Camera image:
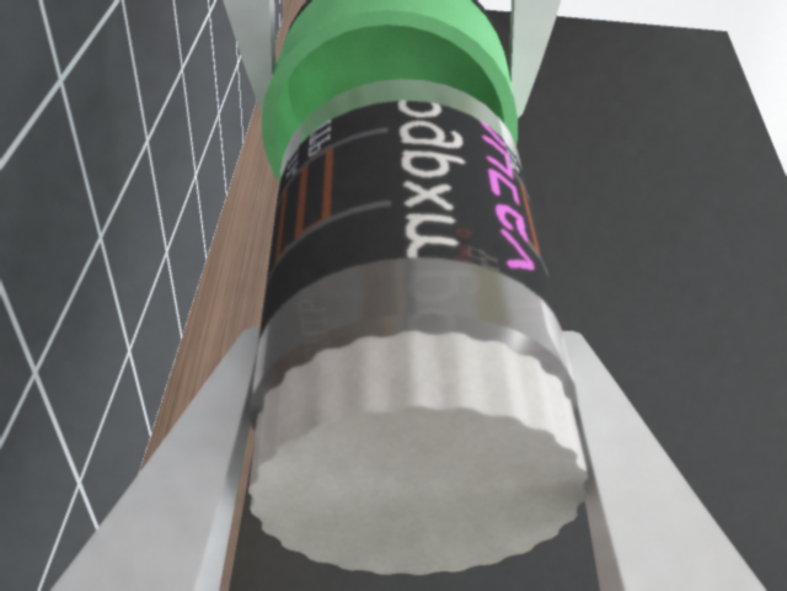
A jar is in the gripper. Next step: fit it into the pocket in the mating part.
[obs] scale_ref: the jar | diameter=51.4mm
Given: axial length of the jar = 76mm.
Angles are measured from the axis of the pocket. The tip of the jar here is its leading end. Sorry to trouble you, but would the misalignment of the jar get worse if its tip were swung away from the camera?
No
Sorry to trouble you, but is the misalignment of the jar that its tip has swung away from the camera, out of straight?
No
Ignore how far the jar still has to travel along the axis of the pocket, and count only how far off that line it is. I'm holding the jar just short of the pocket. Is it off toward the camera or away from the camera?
It's off away from the camera.
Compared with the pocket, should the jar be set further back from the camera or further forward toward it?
Further forward
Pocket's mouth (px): [389, 138]
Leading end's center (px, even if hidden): [400, 180]
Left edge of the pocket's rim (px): [274, 133]
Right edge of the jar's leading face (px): [508, 181]
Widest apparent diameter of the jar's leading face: 219 px
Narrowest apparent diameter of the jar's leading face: 175 px
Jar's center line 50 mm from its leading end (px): [410, 361]
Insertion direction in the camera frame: [0.03, -0.64, 0.77]
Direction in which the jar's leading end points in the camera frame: [-0.02, -0.71, 0.70]
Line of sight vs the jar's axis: 37.6°
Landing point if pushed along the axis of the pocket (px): [401, 142]
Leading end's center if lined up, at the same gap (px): [386, 176]
